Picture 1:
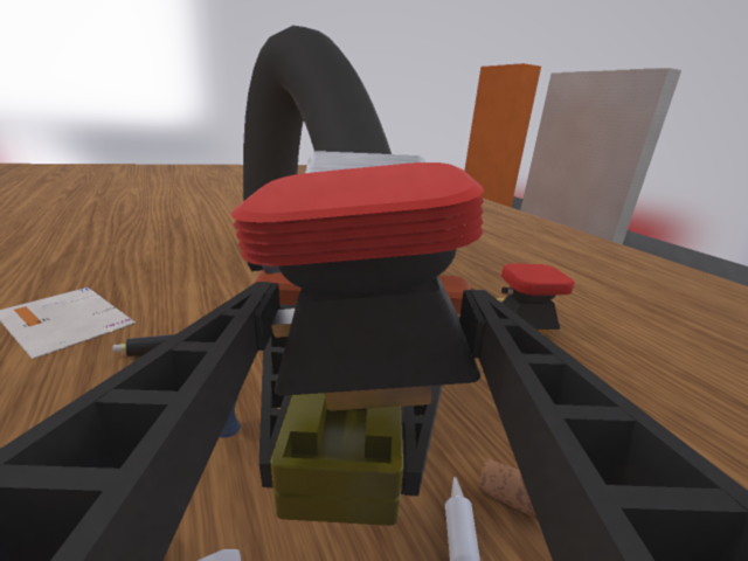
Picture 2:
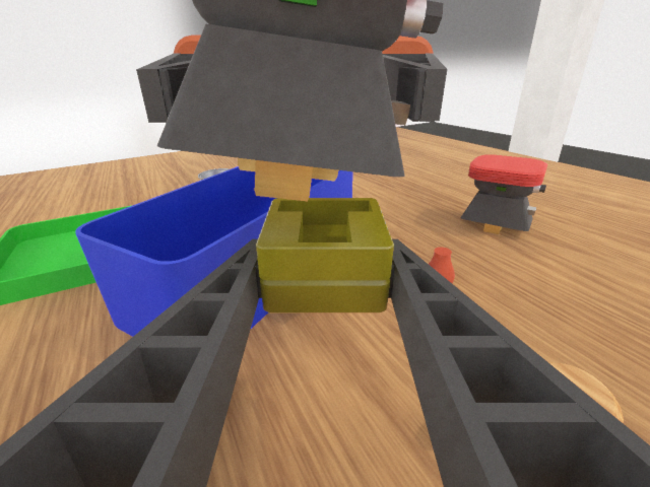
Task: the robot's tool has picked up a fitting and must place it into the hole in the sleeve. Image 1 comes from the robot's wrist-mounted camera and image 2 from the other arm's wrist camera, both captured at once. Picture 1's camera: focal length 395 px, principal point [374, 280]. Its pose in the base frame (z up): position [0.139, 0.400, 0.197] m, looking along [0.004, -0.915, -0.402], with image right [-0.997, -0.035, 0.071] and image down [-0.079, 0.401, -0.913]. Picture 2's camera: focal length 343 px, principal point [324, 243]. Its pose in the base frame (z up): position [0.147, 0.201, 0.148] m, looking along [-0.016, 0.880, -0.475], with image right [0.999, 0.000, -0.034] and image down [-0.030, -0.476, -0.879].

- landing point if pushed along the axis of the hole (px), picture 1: [377, 410]
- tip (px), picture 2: [286, 181]
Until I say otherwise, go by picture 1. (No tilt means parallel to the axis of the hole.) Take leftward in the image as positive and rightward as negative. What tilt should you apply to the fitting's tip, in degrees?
7°
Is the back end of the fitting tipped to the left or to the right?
left
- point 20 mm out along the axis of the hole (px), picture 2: [325, 156]
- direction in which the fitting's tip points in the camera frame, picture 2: [-0.13, 0.89, 0.45]
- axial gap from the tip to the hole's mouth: 14 mm
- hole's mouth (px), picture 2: [325, 218]
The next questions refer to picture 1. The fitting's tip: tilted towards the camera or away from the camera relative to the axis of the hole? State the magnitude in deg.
away, 1°
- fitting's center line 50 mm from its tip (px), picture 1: [362, 228]
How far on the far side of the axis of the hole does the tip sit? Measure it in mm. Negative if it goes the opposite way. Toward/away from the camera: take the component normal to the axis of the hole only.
+5
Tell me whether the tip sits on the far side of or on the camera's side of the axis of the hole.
far side
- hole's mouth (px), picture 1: [343, 420]
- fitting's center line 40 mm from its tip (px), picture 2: [299, 16]
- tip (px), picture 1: [379, 375]
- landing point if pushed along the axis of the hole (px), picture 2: [288, 226]
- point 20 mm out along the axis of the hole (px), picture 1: [343, 369]
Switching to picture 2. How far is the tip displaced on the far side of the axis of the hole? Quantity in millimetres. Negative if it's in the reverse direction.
-5
